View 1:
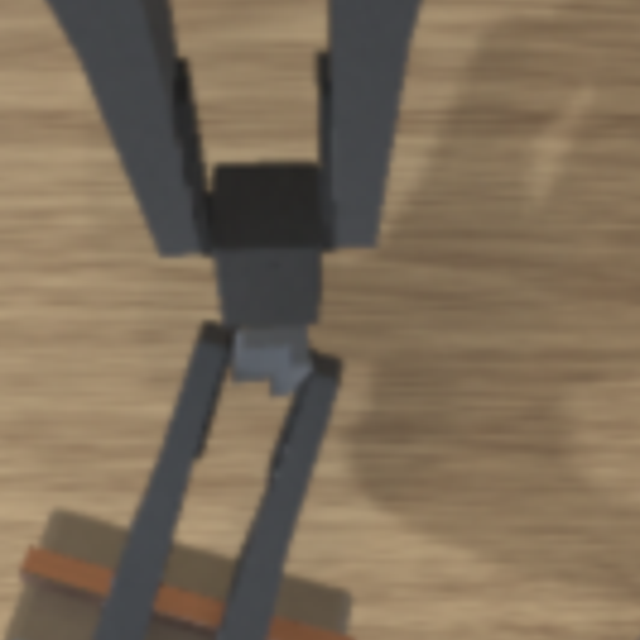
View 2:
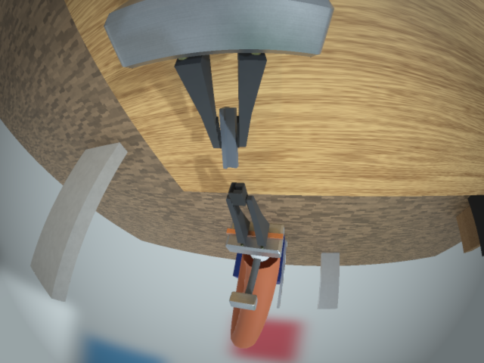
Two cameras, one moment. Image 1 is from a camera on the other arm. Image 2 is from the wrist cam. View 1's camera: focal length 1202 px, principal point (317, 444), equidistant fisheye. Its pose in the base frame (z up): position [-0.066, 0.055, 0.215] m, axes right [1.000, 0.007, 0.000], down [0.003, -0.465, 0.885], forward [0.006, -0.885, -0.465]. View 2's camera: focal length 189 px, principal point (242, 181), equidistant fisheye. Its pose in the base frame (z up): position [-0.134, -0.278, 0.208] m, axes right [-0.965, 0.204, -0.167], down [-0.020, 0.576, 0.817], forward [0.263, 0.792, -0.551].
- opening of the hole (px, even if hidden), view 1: (270, 285)
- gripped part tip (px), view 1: (274, 337)
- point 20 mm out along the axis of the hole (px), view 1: (273, 342)
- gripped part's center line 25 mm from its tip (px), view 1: (266, 353)
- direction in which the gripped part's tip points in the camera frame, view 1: [0.10, -0.05, -0.99]
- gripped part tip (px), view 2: (231, 166)
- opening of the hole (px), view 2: (236, 187)
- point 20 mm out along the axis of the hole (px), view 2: (232, 176)
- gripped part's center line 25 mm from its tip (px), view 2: (230, 143)
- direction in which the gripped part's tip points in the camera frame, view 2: [0.02, 0.86, 0.51]
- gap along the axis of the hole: 28.2 mm
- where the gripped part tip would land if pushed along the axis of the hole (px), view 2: (237, 184)
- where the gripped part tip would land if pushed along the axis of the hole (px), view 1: (270, 258)
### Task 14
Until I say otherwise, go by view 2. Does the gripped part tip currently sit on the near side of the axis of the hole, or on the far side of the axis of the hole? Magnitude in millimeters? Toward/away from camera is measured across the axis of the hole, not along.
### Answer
4.9 mm to the far side
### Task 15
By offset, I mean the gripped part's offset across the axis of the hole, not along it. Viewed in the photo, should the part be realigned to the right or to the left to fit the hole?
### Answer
Left
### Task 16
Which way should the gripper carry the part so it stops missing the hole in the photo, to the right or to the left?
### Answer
It should carry it to the left.
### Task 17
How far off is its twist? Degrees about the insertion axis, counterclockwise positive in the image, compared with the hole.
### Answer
-6
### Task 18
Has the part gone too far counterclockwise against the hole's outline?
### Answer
No
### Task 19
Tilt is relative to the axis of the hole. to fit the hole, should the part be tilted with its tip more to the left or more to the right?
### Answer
right
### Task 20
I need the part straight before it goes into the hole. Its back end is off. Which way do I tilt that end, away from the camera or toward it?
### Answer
Toward the camera.
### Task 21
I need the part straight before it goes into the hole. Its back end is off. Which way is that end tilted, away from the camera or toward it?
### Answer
Away from the camera.
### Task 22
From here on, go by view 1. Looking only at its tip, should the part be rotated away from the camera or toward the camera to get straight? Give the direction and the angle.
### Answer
Away from the camera, 21°
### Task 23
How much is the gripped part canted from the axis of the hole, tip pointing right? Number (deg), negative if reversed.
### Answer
4
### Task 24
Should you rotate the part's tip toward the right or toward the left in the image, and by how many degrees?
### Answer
Toward the left, 4°
